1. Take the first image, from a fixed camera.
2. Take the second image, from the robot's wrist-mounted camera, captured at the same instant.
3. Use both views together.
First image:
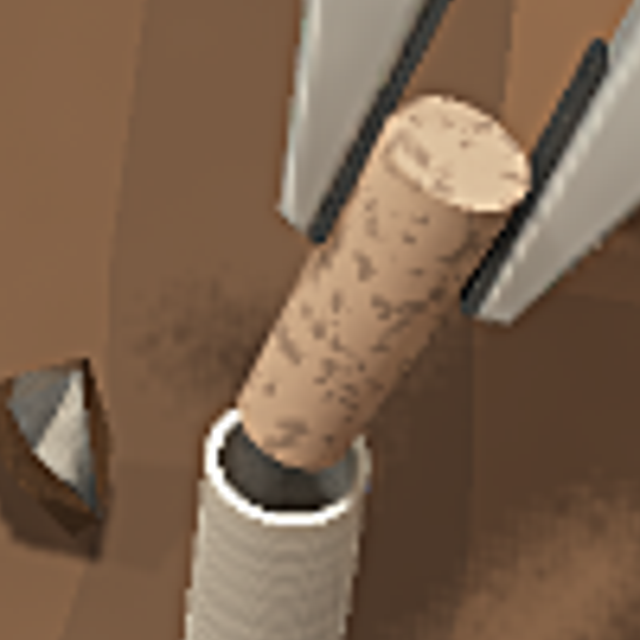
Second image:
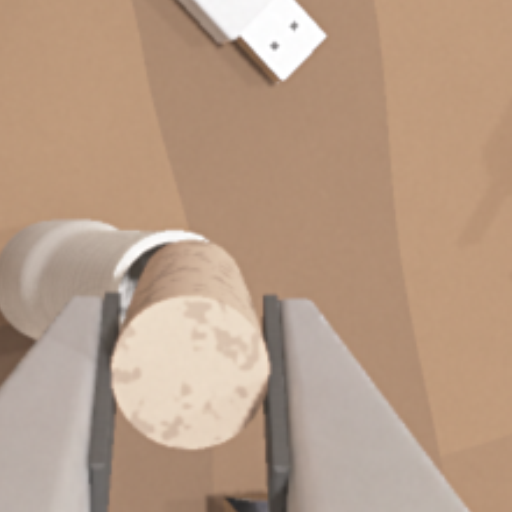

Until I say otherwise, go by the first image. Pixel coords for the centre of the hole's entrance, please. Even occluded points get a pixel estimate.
(288, 460)
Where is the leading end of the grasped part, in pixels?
(293, 423)
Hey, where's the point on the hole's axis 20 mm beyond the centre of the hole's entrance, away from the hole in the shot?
(304, 344)
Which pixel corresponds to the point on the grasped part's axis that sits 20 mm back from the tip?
(366, 302)
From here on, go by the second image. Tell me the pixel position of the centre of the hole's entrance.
(175, 299)
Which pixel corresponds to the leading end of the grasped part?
(191, 289)
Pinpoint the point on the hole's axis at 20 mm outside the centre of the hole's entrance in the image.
(219, 306)
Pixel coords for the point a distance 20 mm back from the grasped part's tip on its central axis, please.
(191, 323)
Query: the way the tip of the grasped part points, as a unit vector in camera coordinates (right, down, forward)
[0.01, -0.21, 0.98]
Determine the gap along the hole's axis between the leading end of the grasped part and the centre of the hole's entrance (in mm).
8.5 mm
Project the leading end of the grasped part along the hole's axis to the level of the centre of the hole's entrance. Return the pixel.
(173, 286)
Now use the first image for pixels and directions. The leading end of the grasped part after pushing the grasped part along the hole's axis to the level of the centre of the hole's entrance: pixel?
(286, 472)
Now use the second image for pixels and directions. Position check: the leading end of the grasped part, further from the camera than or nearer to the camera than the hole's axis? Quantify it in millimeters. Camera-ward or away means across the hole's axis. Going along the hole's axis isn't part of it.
Nearer, 0.5 mm
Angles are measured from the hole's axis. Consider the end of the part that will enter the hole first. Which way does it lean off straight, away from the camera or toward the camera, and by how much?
Away from the camera, 15°
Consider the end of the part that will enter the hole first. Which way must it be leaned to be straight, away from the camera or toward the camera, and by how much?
Toward the camera, 15°
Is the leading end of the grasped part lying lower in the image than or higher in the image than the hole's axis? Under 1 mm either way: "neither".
Higher
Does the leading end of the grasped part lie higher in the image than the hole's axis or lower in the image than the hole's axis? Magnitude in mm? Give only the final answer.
Higher, 1.7 mm
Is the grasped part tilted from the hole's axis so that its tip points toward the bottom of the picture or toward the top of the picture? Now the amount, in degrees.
Up, 12°
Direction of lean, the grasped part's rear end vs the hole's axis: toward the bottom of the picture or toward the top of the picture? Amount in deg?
Down, 12°
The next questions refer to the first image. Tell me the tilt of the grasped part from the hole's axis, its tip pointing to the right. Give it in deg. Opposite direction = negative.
-18
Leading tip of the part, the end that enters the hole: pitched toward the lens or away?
Toward the lens
